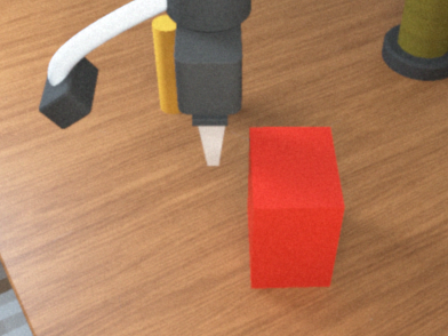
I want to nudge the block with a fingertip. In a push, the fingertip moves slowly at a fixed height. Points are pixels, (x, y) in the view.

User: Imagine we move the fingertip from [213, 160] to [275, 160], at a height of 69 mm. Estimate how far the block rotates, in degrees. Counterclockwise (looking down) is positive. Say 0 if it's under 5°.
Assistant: -22

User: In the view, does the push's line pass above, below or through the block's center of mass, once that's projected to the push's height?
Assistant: Above it

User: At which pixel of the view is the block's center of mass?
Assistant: [290, 208]

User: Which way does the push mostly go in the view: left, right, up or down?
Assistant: right
